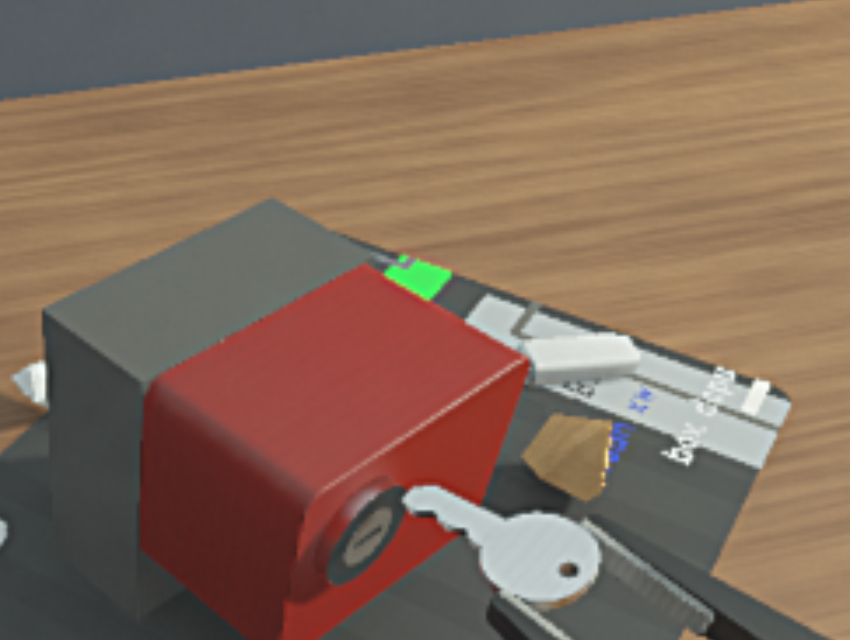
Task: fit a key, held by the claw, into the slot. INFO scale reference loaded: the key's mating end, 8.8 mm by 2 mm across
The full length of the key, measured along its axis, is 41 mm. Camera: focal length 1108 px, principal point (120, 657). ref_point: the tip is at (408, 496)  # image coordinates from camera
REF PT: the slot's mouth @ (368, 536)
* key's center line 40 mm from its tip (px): (581, 581)
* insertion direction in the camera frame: [-0.65, -0.60, 0.46]
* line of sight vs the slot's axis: 68°
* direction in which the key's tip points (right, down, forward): [-0.69, -0.49, 0.53]
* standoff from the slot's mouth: 3.7 mm
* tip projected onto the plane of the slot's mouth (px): (395, 486)

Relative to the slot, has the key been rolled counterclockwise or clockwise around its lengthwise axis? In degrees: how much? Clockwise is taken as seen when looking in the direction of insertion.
Hard to tell from this view: probably between 15° clockwise and 24° counterclockwise. A closer look or another angle would help.

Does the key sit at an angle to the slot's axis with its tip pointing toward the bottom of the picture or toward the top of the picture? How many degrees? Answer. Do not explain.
down, 7°
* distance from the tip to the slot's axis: 12.7 mm
